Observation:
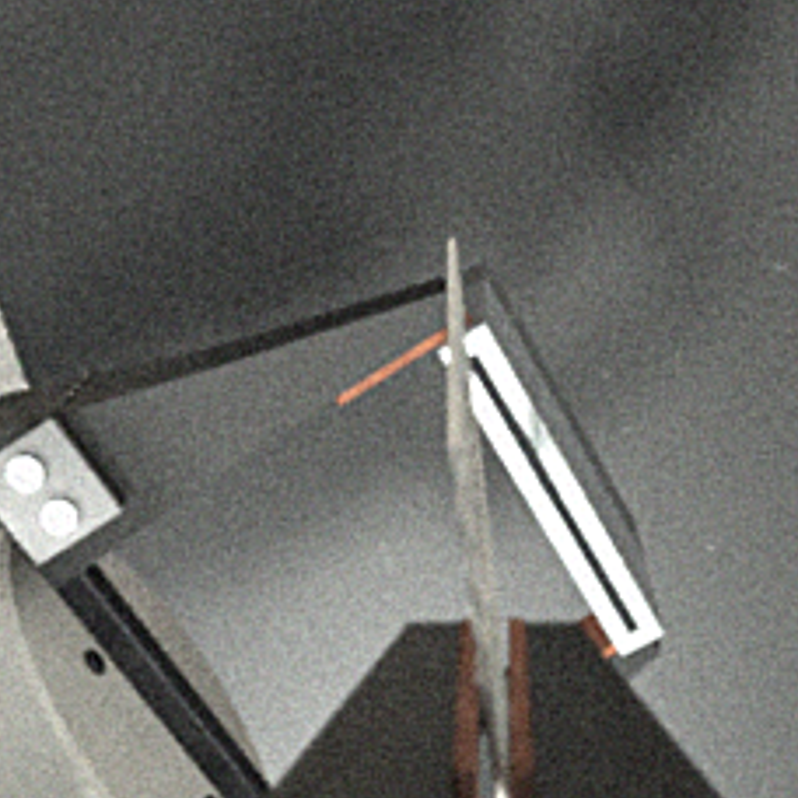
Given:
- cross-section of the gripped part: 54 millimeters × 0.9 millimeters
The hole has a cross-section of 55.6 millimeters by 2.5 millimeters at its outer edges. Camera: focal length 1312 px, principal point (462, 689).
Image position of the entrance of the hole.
(557, 501)
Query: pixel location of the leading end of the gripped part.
(475, 436)
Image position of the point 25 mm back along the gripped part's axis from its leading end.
(479, 498)
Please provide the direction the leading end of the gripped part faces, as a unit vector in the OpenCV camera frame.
[-0.01, -0.48, 0.88]
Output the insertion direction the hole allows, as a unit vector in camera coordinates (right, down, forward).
[0.02, -0.48, 0.88]
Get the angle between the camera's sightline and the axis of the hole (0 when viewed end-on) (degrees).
21
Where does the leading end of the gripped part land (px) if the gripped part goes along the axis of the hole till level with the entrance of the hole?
(477, 389)
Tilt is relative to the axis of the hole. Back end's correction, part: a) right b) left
b
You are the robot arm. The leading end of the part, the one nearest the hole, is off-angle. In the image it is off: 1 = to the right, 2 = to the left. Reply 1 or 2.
2
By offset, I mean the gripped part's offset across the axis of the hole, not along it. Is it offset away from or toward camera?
Toward
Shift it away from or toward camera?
Away
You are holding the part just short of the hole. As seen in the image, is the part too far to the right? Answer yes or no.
No
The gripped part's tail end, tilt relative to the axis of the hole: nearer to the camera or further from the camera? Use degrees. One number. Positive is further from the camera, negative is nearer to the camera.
0
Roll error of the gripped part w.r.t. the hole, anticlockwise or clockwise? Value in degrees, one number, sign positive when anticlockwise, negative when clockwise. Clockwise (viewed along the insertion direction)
-24
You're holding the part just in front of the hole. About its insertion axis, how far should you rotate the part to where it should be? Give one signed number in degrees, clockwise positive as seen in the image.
-24°
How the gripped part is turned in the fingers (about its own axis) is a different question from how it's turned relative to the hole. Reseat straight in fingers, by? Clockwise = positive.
+6°
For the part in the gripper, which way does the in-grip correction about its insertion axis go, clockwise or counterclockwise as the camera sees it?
clockwise
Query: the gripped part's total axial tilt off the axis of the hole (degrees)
2
